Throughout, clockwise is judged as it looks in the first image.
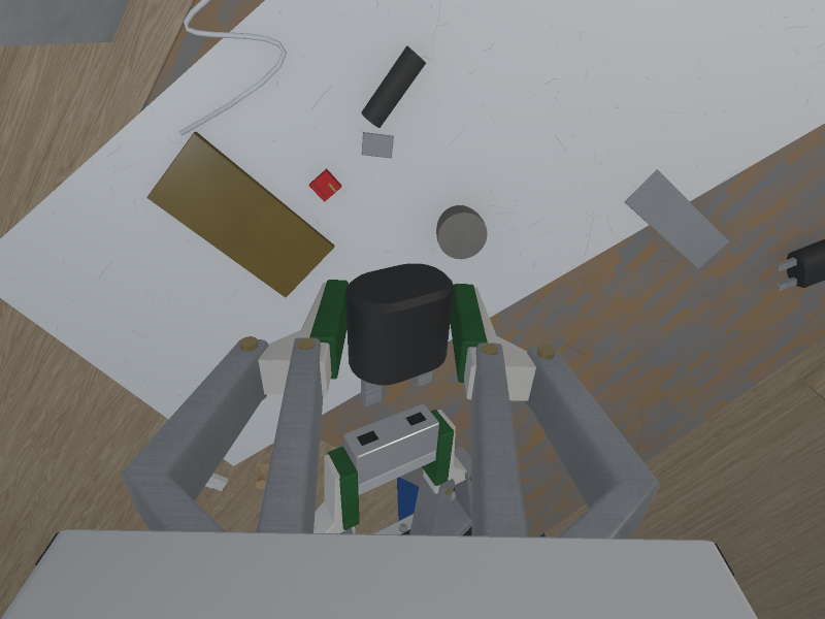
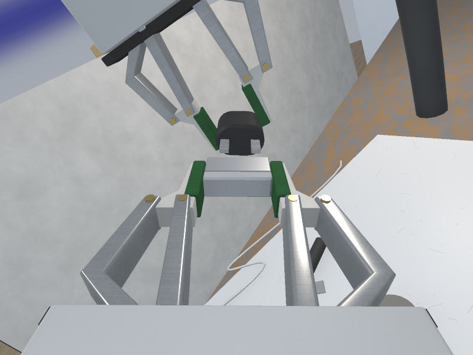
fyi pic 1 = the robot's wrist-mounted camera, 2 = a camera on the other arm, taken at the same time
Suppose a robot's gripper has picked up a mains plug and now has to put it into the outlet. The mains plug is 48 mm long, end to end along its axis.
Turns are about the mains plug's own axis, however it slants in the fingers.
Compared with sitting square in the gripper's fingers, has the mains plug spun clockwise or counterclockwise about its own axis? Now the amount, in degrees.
counterclockwise, 30°

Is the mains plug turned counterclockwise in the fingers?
yes
